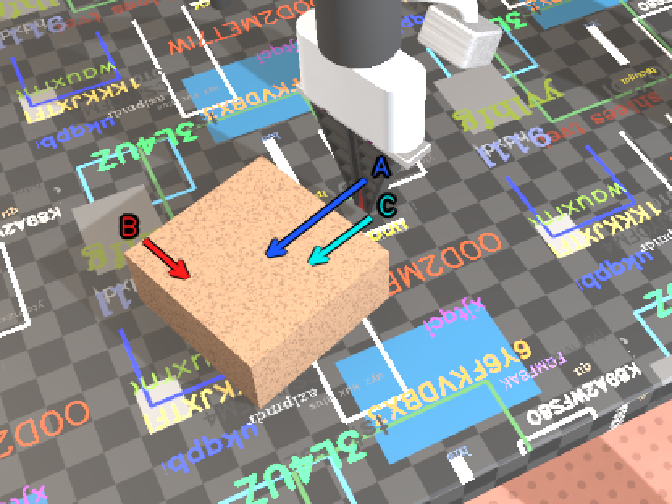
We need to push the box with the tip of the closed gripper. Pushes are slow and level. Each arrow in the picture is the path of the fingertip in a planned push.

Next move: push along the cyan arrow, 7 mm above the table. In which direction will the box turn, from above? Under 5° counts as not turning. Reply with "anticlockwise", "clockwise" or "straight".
straight
